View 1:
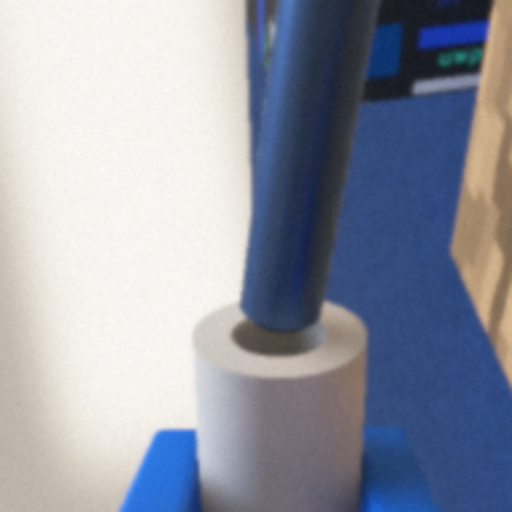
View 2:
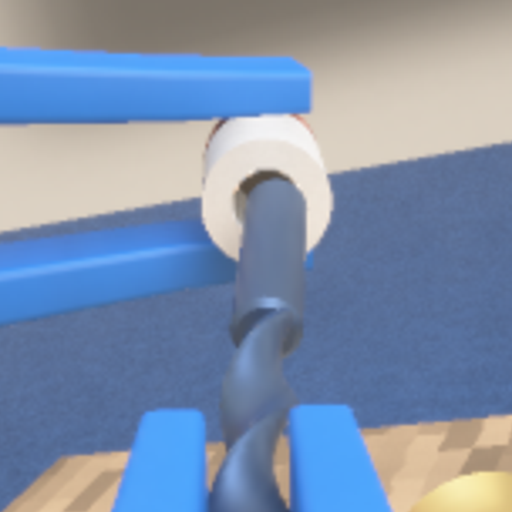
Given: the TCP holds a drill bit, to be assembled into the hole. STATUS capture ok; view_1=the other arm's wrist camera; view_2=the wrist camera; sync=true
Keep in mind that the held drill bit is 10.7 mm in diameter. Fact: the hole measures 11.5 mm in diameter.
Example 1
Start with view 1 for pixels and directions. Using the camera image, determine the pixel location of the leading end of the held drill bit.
(279, 315)
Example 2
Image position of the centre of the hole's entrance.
(279, 334)
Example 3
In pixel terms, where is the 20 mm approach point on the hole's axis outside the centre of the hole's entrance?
(277, 181)
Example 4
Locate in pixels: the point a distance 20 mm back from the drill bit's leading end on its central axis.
(302, 167)
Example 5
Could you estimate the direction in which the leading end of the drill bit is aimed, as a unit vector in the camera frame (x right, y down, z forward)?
[-0.14, 0.76, 0.63]
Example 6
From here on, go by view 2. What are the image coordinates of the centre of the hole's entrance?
(266, 204)
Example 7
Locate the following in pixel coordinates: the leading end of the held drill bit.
(276, 206)
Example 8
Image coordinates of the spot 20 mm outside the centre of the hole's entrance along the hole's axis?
(269, 235)
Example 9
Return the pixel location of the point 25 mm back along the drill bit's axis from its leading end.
(271, 268)
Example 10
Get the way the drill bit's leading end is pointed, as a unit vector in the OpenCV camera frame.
[0.06, -0.58, 0.81]
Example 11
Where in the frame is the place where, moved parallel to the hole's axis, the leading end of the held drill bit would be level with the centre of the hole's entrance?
(276, 203)
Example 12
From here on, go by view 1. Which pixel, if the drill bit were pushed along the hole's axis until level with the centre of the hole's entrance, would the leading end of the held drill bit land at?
(279, 328)
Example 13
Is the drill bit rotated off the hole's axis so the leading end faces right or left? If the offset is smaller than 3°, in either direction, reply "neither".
Left
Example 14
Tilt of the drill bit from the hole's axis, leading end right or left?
Left
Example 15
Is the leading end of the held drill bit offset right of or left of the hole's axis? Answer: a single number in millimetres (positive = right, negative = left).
0.0
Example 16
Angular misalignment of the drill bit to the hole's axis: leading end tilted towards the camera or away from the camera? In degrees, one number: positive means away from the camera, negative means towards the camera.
4
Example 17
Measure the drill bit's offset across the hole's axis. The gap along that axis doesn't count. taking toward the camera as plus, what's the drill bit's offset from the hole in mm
-1.7 mm
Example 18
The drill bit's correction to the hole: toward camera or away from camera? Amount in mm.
Toward camera, 1.7 mm.
